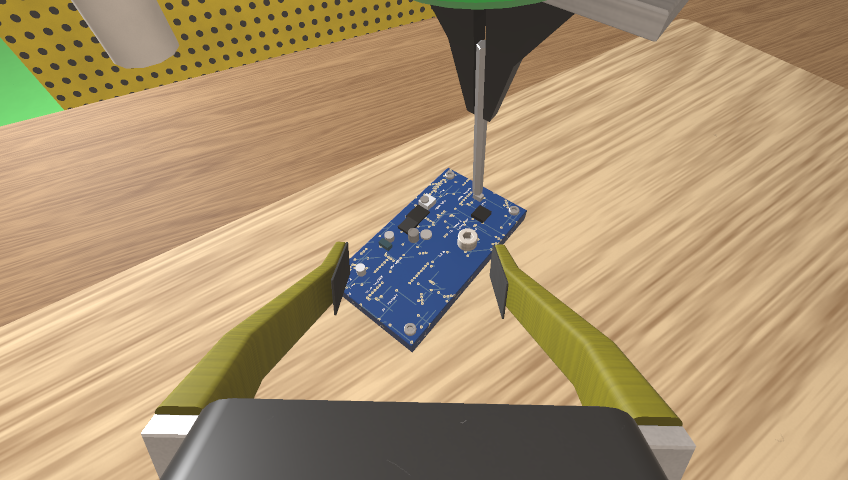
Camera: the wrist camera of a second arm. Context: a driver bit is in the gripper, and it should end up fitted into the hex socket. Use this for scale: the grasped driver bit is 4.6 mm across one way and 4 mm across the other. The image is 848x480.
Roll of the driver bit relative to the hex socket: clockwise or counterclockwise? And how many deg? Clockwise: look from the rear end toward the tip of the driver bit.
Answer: Can't tell exactly from this view: probably between 5 deg clockwise and 28 deg counterclockwise. A closer look or another angle would help.
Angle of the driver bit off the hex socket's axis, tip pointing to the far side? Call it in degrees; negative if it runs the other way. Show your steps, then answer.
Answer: If it were straight, the driver bit would be seen about 43° from end-on
It's seen about 33° from end-on
Its rear end leans 43 - 33 = 10° to the near side, so its tip points to the far side
Answer: 10
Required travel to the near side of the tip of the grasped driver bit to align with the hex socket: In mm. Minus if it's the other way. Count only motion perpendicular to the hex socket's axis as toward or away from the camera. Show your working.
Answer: Tip at (477, 192), hex socket at (468, 235)
Gap along the axis ≈ 30.8 mm
Pushed straight in, it lands at (471, 232)
Its miss has a component of 4.3 px to the far side
Scale that way ≈ 1.54 px/mm
Offset = 4.3 / 1.54 = 2.8 mm
Answer: 2.8
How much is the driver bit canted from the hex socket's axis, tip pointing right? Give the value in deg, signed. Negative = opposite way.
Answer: 3
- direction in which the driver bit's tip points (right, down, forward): [0.11, 0.45, 0.89]
